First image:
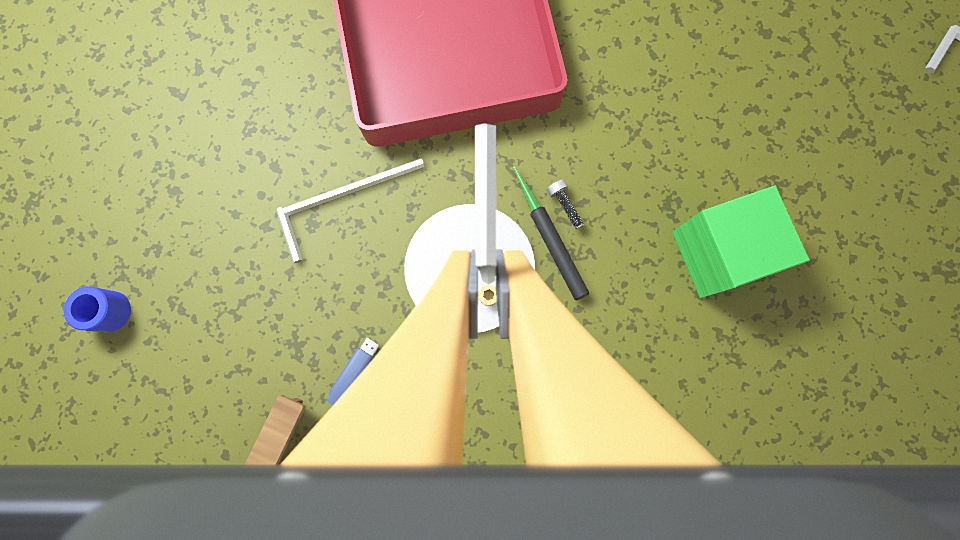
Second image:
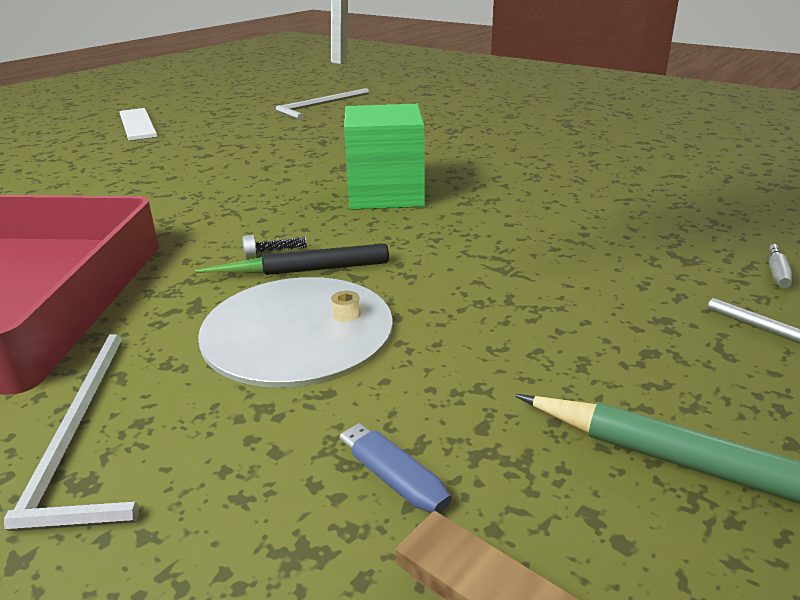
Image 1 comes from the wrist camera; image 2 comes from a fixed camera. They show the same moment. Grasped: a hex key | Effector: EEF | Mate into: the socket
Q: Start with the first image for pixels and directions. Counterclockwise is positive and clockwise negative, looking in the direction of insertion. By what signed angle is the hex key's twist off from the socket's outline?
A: +10°
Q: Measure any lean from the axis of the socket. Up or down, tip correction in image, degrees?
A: Down 5°
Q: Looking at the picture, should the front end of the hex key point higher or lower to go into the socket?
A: lower
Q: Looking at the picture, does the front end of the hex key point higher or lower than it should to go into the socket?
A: higher
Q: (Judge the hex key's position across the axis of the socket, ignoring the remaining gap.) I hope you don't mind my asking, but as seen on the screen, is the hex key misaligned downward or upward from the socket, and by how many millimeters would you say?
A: Downward, 3.9 mm
